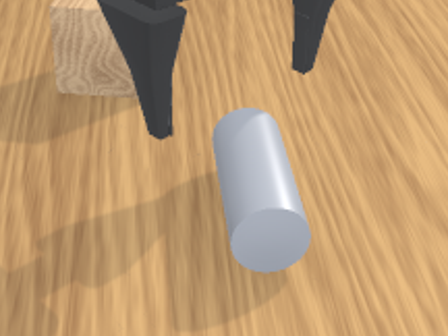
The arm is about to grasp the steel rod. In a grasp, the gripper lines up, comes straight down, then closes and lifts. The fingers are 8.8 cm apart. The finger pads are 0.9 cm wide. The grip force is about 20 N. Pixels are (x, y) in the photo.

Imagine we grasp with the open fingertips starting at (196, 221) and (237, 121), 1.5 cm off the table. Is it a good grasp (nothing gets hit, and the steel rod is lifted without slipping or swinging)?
No.
